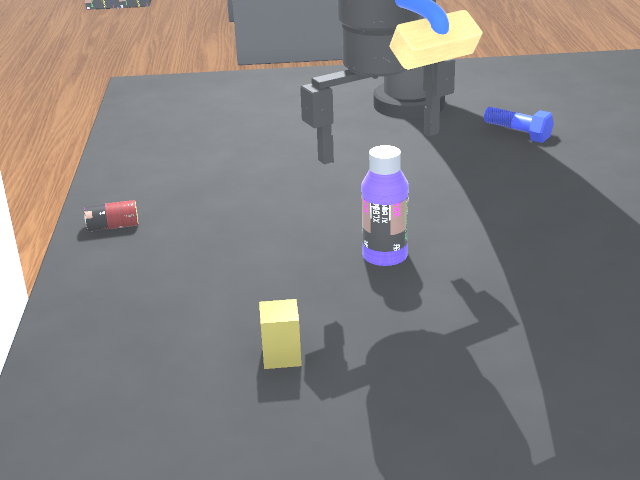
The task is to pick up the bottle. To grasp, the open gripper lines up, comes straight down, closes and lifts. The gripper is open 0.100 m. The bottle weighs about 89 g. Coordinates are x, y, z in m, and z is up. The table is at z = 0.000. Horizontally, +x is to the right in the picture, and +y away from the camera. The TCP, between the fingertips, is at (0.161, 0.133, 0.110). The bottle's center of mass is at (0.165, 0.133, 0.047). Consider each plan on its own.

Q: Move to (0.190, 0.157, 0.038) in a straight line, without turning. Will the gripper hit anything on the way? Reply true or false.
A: true

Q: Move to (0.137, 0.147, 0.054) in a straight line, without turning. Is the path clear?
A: Yes.

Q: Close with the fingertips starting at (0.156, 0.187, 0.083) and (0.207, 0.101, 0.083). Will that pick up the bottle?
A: No.
